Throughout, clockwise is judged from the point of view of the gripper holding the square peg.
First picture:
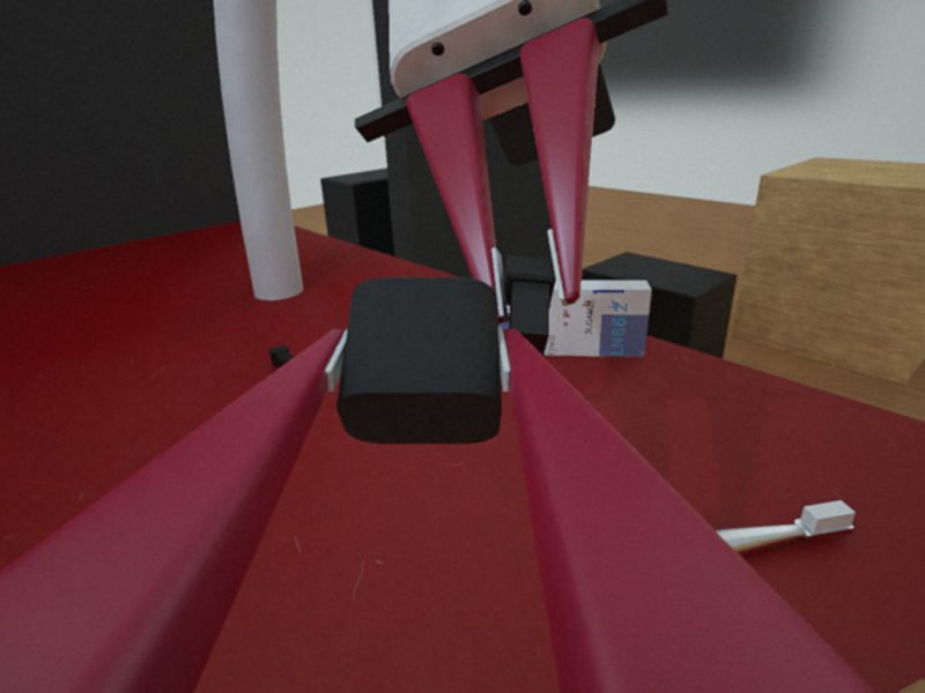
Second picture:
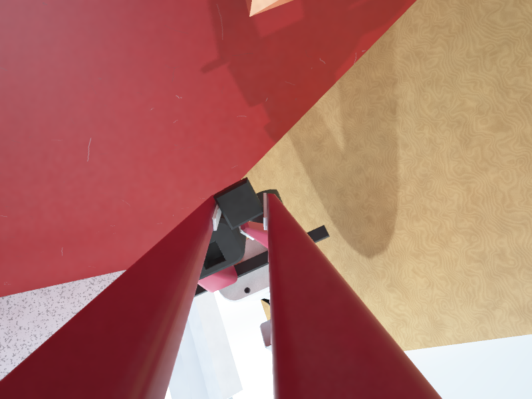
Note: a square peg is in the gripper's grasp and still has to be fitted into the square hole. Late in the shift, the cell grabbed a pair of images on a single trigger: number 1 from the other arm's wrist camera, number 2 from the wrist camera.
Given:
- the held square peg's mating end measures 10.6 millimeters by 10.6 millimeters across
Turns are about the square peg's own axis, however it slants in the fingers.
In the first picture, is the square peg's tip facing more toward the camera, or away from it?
toward

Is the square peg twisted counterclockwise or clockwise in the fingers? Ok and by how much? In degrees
26.7° counterclockwise

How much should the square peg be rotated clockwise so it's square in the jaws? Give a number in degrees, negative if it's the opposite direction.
26.7
